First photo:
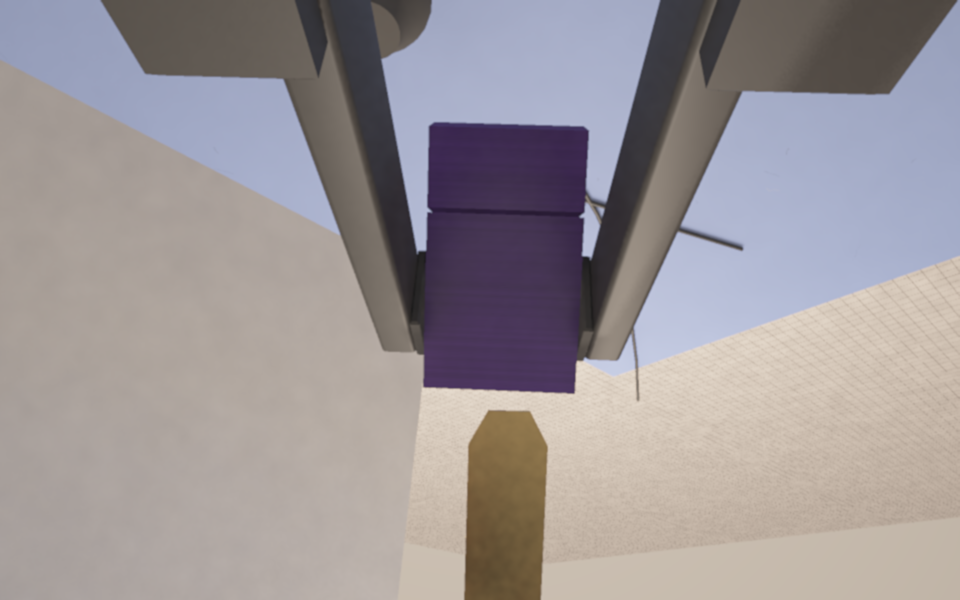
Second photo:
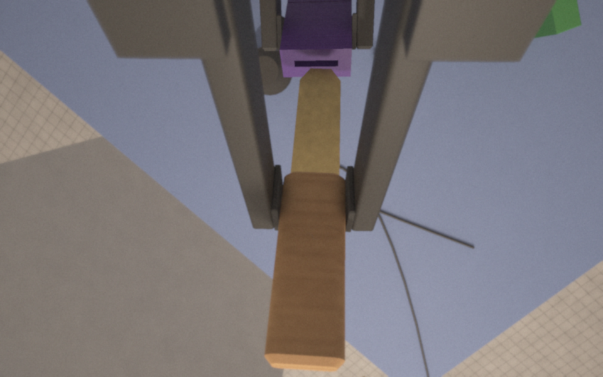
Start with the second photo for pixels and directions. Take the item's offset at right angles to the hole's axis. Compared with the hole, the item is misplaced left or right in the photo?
Right
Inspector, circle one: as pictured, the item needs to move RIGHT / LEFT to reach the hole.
Left
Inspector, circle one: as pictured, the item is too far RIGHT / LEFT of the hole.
Right
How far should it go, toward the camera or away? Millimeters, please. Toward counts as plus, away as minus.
-2.1 mm
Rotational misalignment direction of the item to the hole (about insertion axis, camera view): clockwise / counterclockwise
clockwise
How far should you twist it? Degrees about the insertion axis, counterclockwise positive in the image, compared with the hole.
+3
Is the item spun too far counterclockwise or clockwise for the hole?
Clockwise
